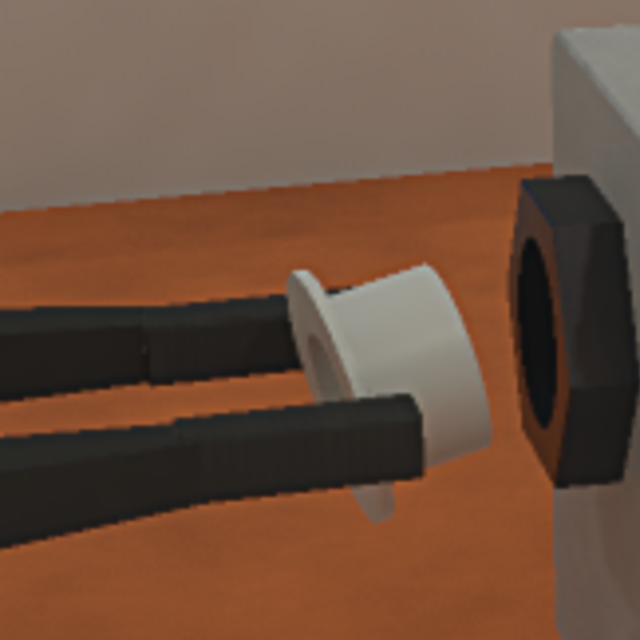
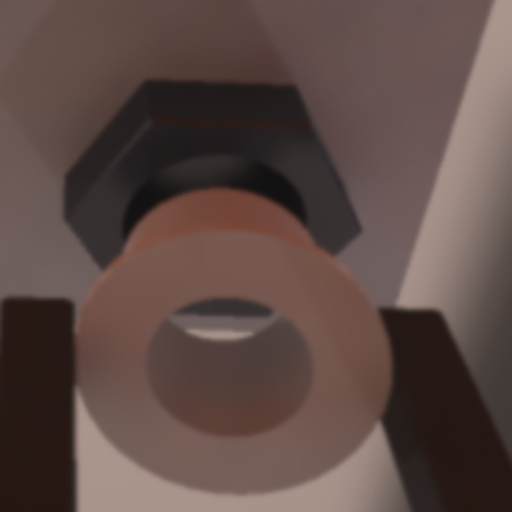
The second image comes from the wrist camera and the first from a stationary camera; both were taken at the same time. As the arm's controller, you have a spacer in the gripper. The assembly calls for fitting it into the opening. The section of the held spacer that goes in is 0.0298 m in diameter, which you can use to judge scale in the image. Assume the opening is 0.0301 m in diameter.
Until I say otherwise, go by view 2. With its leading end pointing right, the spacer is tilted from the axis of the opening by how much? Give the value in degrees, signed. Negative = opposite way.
3
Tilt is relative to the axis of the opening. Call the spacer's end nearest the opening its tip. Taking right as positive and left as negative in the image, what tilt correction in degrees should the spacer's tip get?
-3°
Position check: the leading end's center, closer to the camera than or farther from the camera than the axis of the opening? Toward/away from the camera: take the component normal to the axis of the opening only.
Closer
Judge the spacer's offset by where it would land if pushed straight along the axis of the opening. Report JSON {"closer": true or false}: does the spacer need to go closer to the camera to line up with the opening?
{"closer": false}
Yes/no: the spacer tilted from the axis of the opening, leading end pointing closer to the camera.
No
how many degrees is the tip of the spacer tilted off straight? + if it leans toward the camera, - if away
-14°
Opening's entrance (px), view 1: (536, 332)
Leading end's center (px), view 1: (455, 356)
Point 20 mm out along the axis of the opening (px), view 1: (408, 343)
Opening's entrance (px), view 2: (213, 227)
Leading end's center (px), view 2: (220, 278)
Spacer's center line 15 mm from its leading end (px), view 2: (226, 344)
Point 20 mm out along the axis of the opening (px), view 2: (233, 327)
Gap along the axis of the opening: 13.1 mm
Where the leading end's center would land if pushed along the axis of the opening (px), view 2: (208, 216)
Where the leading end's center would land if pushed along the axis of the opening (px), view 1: (538, 349)
